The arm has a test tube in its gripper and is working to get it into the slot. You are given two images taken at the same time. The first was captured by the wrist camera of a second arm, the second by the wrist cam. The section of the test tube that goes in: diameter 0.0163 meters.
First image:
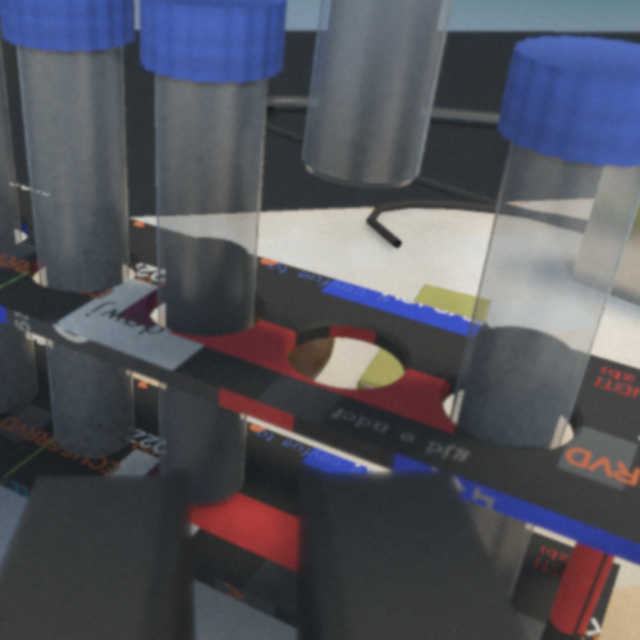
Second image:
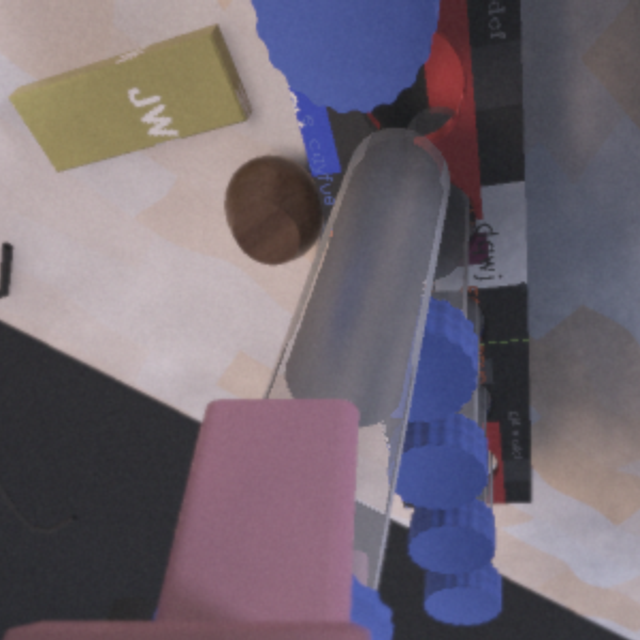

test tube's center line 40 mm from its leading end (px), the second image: (355, 340)
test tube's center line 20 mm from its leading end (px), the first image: (383, 16)
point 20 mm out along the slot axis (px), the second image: (403, 141)
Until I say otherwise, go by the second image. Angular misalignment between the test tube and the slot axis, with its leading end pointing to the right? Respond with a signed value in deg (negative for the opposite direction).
4
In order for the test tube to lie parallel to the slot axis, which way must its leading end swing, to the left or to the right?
left
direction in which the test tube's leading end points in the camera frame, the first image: [-0.09, 0.85, 0.53]
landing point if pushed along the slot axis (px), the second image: (411, 101)
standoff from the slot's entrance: 28.8 mm
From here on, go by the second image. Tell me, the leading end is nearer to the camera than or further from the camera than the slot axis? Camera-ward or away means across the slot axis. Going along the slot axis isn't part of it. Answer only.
further
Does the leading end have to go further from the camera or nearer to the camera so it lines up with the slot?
nearer
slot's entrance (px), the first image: (346, 352)
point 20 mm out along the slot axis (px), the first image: (362, 233)
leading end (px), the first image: (358, 171)
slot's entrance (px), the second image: (411, 89)
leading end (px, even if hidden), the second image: (399, 179)
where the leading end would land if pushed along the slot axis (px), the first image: (336, 347)
